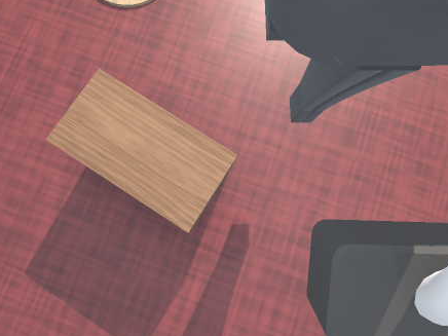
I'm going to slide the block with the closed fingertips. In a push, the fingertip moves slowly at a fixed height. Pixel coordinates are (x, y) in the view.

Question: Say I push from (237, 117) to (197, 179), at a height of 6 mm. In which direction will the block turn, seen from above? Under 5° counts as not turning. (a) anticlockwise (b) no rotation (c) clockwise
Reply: c
